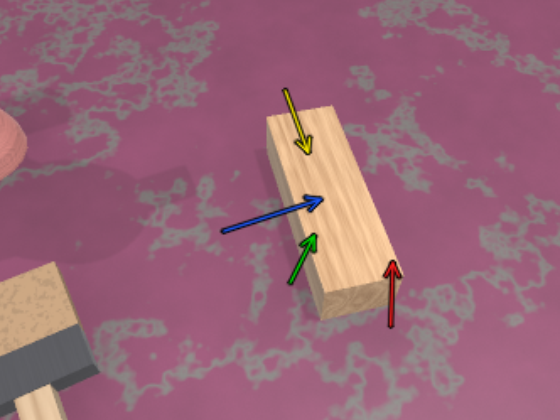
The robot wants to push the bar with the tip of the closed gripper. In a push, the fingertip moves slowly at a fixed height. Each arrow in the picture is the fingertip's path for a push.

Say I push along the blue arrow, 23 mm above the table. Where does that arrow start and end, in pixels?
From [223, 231] to [320, 199]

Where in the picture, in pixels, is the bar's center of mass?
[326, 206]

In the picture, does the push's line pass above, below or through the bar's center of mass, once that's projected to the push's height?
Through it

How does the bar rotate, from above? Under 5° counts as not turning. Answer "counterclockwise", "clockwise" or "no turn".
no turn
